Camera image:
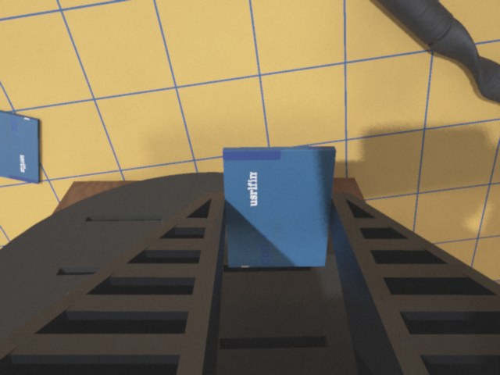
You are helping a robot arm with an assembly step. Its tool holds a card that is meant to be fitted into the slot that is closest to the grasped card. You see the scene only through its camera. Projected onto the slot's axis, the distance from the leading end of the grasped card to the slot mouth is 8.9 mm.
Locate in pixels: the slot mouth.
[267, 267]
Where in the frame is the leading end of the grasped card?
[276, 264]
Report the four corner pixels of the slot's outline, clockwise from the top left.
[223, 264], [310, 263], [312, 270], [223, 272]
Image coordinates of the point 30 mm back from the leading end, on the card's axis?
[278, 156]
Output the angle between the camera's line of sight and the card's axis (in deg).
49.3°
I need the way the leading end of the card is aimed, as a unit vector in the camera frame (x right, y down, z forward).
[0.01, 0.87, 0.49]
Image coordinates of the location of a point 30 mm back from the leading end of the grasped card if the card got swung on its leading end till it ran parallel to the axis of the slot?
[281, 160]
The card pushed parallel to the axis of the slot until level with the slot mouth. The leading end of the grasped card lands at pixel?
[275, 289]
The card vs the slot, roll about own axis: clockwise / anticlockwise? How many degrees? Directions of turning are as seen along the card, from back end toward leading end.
clockwise, 1.3°
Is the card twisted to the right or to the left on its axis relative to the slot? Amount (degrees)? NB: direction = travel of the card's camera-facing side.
left, 1.3°
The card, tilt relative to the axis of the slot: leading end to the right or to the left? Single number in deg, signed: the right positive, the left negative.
+1.0
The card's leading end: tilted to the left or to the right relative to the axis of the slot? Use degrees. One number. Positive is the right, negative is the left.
+1.0
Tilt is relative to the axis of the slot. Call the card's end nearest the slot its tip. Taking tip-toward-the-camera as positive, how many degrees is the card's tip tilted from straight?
3.2 degrees
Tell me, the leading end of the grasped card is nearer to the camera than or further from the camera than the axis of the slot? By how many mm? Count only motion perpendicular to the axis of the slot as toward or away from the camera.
nearer, 7.8 mm
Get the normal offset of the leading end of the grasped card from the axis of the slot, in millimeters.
8.1 mm
